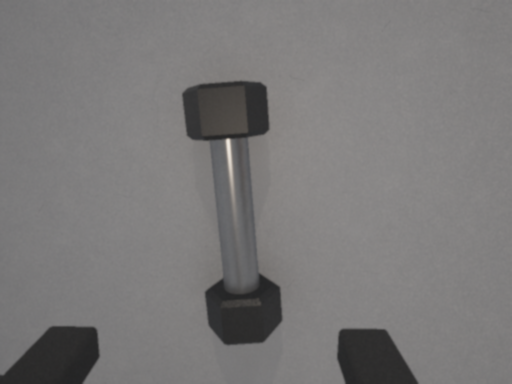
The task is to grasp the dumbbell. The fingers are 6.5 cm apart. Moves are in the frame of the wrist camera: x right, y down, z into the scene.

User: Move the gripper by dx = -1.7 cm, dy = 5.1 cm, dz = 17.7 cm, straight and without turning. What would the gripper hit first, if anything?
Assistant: The dumbbell

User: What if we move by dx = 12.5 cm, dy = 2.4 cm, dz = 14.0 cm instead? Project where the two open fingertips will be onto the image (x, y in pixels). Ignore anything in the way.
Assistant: (381, 290) and (480, 291)

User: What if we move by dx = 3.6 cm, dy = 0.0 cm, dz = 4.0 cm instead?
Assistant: (237, 299) and (407, 301)
